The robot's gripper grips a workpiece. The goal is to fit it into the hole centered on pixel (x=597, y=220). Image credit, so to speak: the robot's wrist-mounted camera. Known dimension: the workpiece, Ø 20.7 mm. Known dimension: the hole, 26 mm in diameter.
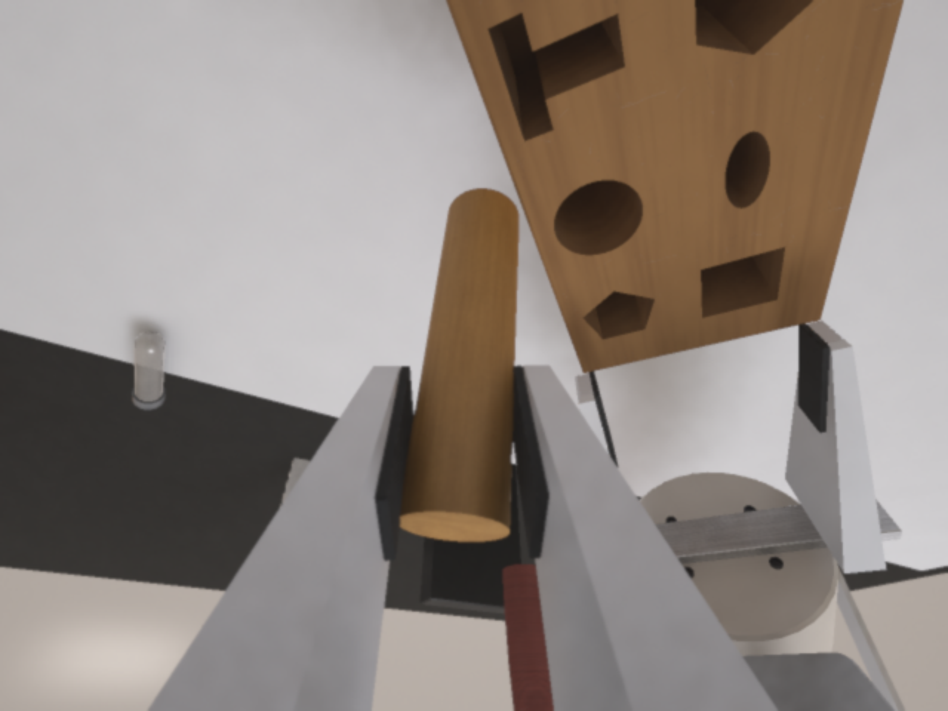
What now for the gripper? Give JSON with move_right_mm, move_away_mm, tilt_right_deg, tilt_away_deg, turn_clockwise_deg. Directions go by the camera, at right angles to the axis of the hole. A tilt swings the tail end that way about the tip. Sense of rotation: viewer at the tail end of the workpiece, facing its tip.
{"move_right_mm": 32.4, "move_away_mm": 11.1, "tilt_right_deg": 5, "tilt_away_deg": -4, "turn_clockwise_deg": 0}
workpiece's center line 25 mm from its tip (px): (477, 283)
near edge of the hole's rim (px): (596, 181)
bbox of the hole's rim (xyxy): [554, 179, 643, 255]
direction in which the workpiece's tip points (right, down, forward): [0.08, -0.83, 0.56]
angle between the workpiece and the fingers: 25°
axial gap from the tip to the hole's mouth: 4 mm
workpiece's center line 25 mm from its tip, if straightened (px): (484, 277)
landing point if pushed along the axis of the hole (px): (483, 211)
